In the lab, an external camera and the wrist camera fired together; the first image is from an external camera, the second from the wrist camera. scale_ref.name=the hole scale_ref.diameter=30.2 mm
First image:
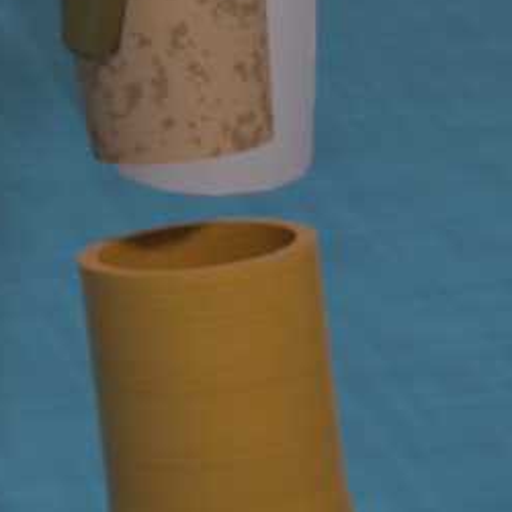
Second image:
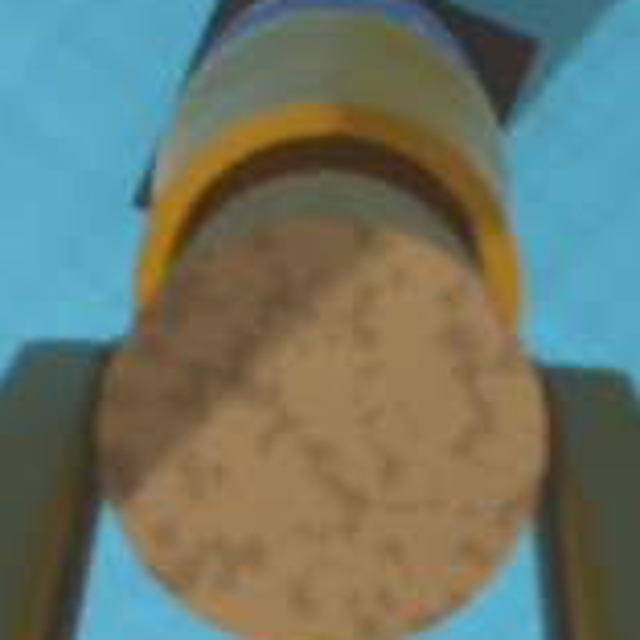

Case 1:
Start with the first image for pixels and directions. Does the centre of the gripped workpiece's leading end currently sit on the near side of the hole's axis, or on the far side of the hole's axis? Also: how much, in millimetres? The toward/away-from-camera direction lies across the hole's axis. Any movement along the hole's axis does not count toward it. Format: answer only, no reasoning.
far side, 0.1 mm
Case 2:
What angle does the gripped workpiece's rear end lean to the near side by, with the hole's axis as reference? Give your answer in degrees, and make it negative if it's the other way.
0
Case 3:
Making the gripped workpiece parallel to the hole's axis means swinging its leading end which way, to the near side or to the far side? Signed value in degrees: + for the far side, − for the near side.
0
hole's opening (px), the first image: (196, 245)
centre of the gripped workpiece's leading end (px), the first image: (182, 144)
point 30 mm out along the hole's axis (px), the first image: (172, 49)
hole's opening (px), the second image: (326, 296)
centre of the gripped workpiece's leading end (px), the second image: (324, 332)
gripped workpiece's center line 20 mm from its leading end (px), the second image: (322, 391)
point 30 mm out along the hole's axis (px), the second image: (322, 376)
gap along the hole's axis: 15.5 mm
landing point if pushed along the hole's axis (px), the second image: (326, 294)
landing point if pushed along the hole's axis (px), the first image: (195, 245)
